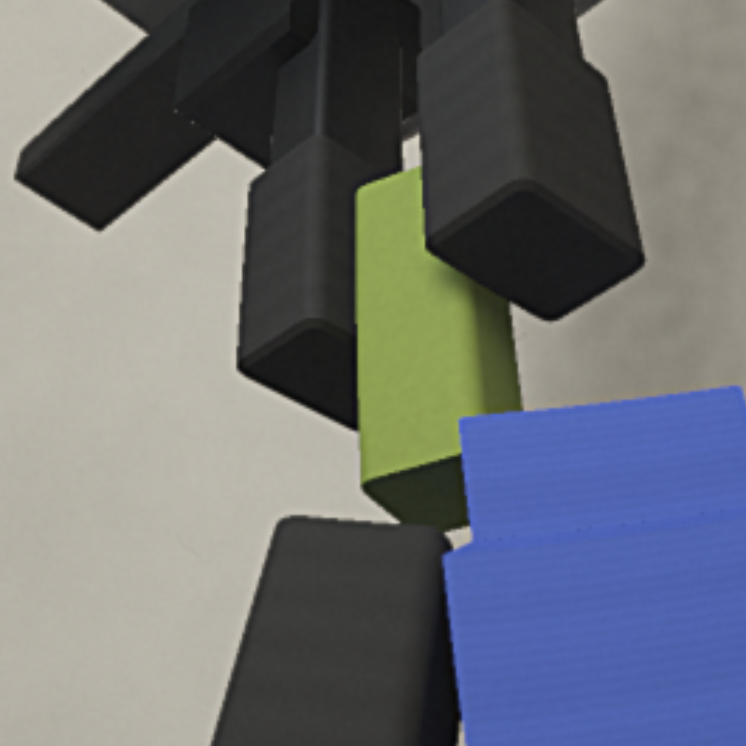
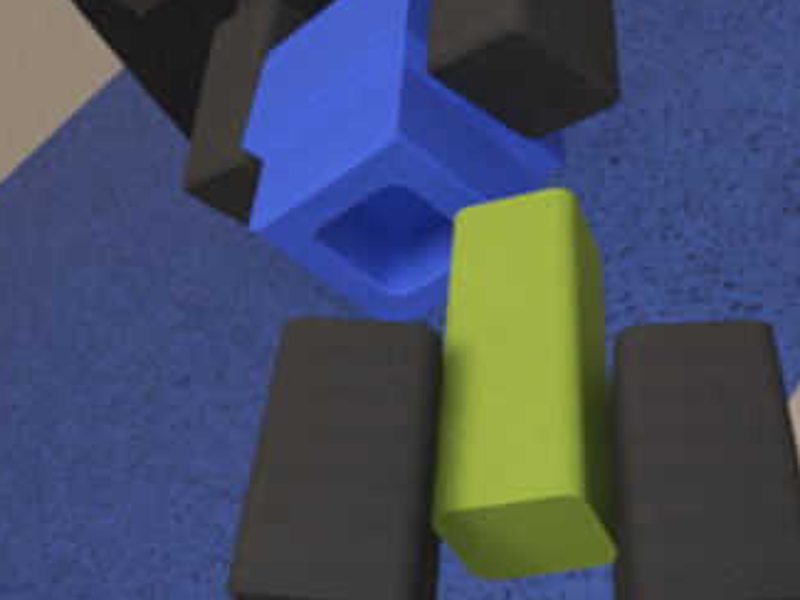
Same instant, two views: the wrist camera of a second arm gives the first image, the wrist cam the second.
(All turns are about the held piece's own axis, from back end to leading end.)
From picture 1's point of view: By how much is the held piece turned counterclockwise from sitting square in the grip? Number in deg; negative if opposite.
-18
